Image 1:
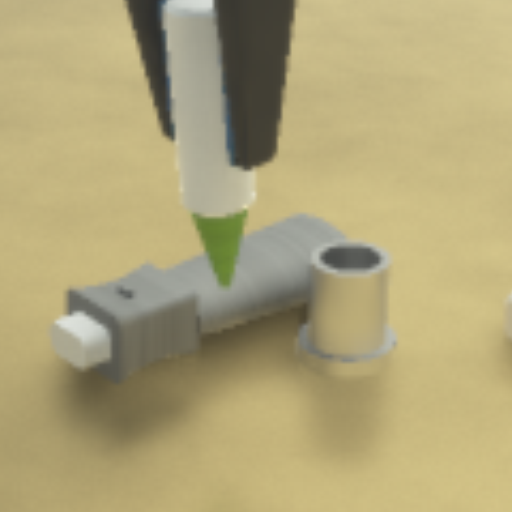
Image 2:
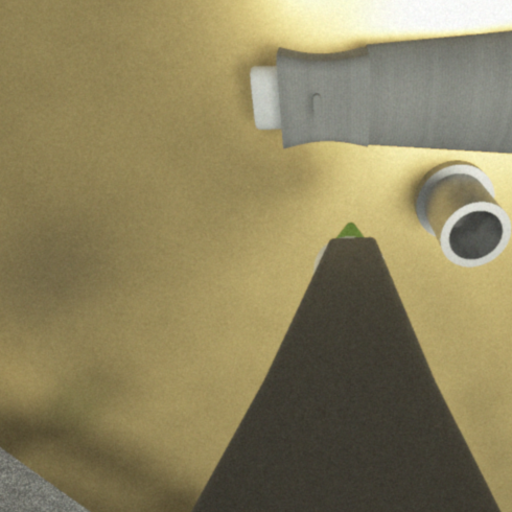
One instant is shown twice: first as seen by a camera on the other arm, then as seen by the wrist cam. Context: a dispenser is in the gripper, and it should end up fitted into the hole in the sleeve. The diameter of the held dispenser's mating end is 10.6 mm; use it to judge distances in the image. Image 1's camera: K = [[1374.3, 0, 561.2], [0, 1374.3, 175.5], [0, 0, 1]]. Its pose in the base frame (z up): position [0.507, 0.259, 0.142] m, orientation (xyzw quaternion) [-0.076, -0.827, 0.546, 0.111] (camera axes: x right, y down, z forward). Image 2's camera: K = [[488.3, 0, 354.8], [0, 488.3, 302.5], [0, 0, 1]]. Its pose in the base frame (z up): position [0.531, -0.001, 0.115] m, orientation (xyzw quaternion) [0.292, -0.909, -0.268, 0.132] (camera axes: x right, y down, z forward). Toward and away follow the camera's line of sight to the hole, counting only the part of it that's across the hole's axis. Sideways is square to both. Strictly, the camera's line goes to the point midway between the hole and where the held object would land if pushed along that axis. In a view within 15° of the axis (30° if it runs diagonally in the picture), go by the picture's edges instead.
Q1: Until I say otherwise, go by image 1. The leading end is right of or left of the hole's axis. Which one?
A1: Left
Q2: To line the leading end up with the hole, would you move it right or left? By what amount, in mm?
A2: 23.1 mm right
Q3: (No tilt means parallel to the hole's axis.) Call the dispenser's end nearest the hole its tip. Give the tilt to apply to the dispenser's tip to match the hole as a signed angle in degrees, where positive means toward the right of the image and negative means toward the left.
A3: -4°
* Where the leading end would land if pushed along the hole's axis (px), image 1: (225, 293)
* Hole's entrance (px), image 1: (350, 257)
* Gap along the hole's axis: 1.6 mm
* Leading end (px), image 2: (350, 226)
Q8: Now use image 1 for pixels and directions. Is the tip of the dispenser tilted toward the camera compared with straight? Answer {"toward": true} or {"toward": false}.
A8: {"toward": false}
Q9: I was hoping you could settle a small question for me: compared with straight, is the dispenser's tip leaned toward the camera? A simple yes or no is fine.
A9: No
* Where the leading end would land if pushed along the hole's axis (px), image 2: (350, 223)
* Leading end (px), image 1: (225, 285)
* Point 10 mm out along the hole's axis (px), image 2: (490, 258)
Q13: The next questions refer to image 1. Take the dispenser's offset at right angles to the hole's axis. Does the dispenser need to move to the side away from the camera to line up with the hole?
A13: Yes
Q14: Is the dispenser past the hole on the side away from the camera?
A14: No
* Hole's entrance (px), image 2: (475, 235)
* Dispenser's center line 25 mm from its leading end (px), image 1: (215, 160)
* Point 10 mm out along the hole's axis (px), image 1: (353, 211)
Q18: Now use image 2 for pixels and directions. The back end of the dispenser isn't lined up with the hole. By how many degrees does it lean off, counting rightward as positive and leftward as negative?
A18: -4°
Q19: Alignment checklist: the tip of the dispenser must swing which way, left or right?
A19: left
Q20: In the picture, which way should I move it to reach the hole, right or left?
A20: right
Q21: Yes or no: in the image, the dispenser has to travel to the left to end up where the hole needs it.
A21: No
